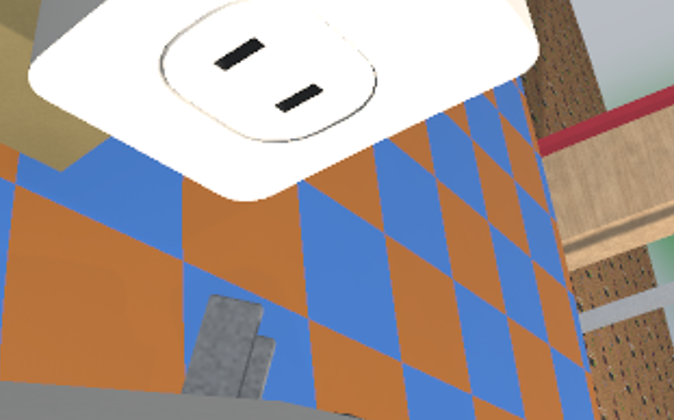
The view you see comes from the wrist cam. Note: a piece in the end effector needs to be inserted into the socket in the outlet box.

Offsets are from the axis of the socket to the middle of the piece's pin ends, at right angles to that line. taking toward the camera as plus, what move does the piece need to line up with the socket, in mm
+5.4 mm
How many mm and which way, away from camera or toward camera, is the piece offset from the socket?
5.4 mm away from the camera.
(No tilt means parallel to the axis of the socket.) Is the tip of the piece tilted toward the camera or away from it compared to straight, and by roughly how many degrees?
Toward the camera, 7°
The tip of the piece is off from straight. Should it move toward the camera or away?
away
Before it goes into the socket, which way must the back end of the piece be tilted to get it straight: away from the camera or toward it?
The back end must be tilted 7° toward the camera.
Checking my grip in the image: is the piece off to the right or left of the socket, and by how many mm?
Left, 4.7 mm
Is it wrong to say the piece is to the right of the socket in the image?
Yes
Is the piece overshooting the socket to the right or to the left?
left
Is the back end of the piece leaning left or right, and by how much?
Left, 19°
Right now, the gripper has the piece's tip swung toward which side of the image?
Right
